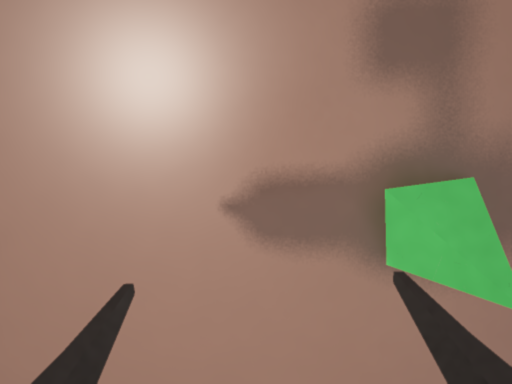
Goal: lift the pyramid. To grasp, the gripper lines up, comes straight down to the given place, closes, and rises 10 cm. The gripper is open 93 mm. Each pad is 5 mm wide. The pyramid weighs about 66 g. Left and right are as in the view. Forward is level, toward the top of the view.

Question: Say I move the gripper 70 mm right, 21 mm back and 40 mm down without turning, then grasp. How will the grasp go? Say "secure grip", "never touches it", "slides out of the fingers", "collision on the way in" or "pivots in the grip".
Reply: secure grip

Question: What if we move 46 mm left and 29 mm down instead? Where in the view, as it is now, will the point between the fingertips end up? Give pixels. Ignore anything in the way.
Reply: [154, 244]

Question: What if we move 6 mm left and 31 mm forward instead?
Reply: [245, 200]

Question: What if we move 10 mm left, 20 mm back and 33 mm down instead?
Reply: [238, 277]

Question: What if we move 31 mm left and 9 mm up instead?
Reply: [171, 298]

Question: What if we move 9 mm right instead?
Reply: [289, 281]

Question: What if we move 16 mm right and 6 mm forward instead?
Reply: [307, 268]

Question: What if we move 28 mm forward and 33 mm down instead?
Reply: [261, 180]

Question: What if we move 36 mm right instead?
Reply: [364, 281]
